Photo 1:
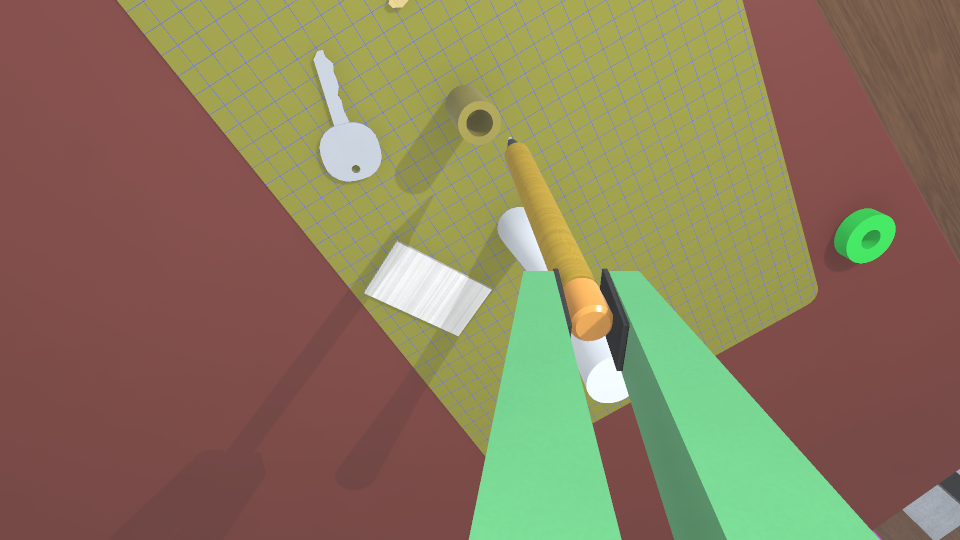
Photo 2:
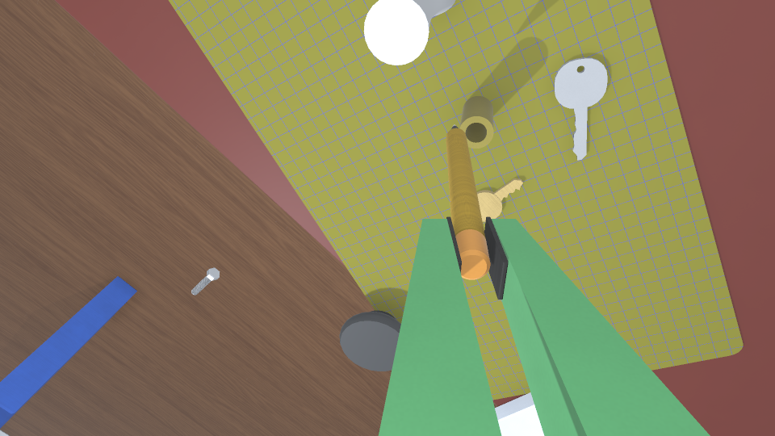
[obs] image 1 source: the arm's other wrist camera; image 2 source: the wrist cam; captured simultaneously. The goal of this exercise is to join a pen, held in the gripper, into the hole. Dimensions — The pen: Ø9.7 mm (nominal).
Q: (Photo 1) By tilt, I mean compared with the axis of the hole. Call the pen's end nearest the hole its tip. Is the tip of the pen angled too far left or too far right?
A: Too far right
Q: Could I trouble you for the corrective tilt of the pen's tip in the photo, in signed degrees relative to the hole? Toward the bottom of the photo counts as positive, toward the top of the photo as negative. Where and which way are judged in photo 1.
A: +3.0°
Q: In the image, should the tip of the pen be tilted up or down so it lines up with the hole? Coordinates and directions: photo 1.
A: down
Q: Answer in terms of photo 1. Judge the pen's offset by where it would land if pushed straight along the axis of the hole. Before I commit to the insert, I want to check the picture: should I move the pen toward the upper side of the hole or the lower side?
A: Move it toward the upper side in the picture.
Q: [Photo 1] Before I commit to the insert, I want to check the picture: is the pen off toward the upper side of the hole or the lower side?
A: It's off toward the lower side in the picture.
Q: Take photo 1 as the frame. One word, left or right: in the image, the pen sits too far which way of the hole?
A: right
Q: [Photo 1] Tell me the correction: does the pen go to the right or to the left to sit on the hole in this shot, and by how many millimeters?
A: To the left, 11.6 millimeters
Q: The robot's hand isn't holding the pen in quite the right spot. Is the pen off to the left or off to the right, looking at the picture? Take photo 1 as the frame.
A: It's off to the right.
